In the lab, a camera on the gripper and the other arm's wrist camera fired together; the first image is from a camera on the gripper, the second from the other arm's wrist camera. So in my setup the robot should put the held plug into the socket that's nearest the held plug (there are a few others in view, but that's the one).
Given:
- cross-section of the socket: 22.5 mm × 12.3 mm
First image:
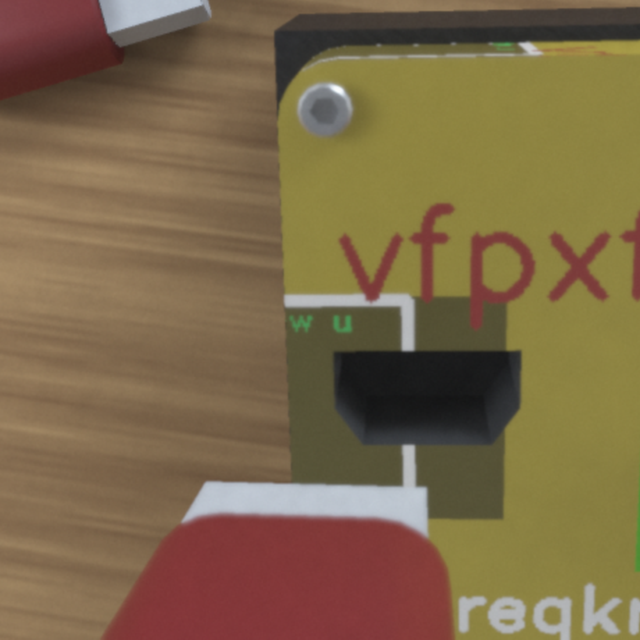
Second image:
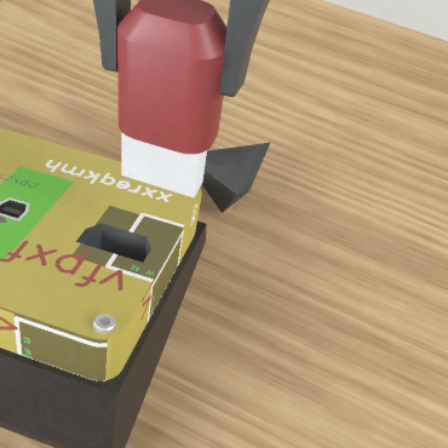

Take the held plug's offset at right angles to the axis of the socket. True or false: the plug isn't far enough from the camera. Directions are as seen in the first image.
False

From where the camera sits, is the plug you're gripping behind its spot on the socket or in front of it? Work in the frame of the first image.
Behind

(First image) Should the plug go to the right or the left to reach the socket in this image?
The right

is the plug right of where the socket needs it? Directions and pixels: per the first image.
no

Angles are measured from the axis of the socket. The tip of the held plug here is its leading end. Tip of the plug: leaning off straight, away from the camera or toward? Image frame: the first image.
Away

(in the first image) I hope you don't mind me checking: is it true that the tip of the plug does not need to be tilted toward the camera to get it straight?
No
